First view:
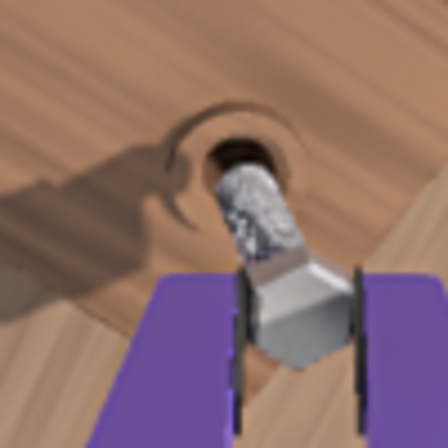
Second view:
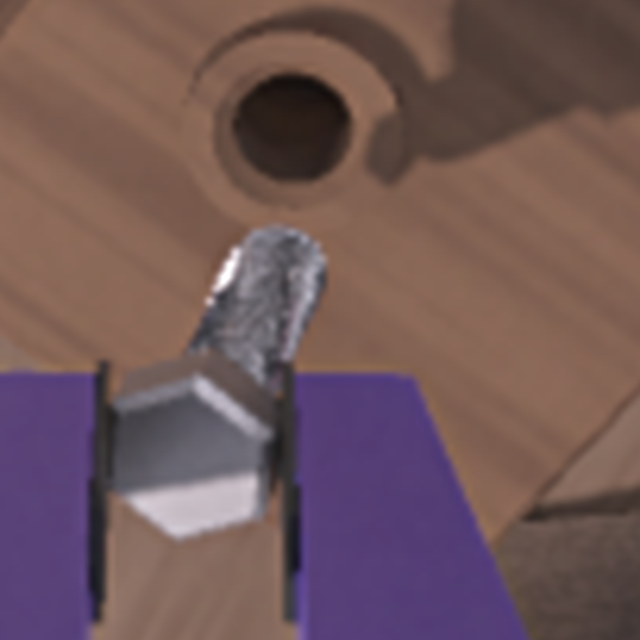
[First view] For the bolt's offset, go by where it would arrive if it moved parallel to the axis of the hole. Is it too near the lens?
Yes
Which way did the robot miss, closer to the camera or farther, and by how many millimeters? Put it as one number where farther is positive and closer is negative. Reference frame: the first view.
-3.1 mm
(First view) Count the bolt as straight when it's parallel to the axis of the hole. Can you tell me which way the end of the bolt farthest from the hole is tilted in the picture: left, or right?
Right
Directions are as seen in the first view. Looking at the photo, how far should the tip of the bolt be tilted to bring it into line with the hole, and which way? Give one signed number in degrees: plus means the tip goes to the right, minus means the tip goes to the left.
7°
